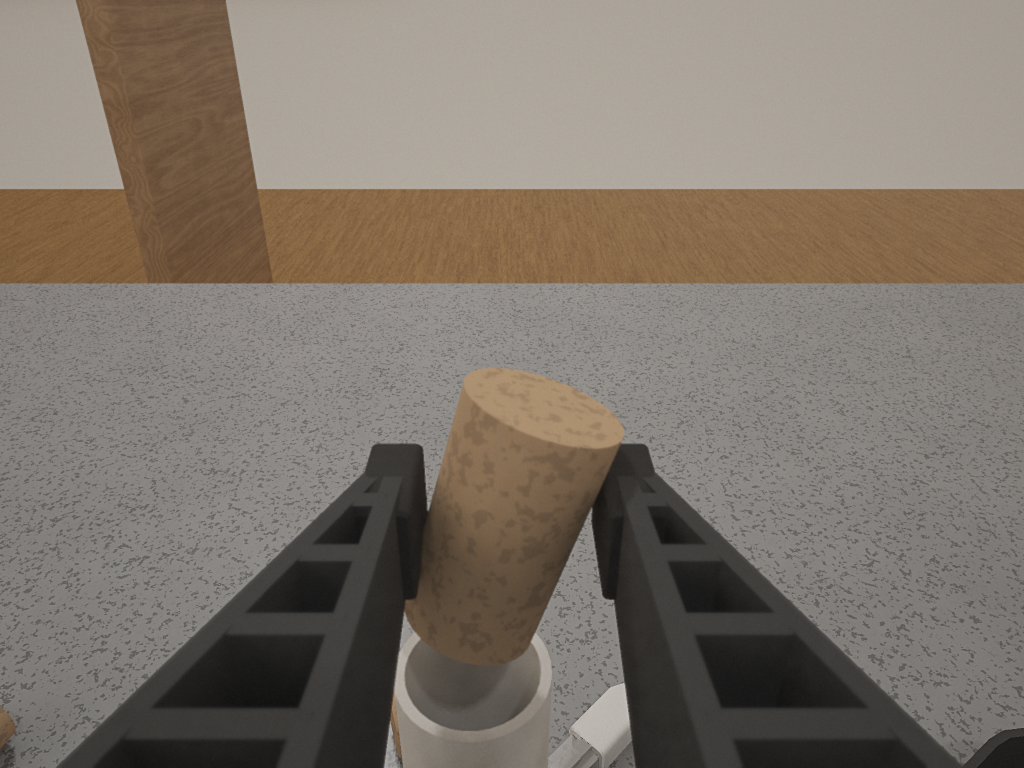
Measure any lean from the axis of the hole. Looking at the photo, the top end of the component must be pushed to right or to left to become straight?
left
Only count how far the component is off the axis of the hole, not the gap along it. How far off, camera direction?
1.3 mm too close to the camera.
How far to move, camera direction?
1.3 mm away from the camera.
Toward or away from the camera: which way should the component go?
Away from the camera
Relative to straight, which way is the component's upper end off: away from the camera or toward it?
Its upper end is off away from the camera.
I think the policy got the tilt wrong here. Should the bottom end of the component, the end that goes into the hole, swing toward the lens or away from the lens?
away
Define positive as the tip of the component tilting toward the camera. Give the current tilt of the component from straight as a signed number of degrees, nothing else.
6.7
